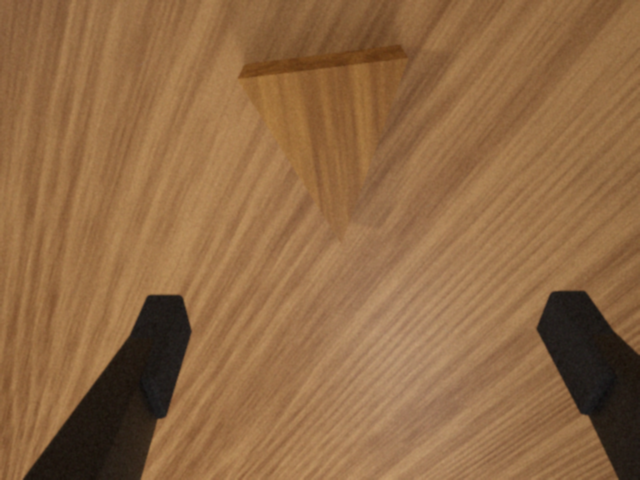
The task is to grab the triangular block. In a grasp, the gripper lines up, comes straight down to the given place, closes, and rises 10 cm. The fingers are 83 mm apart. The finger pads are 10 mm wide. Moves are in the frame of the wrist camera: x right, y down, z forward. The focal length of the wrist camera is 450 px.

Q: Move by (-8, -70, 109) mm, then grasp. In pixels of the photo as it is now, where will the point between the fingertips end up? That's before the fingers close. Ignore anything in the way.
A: (324, 129)

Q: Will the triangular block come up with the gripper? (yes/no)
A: yes
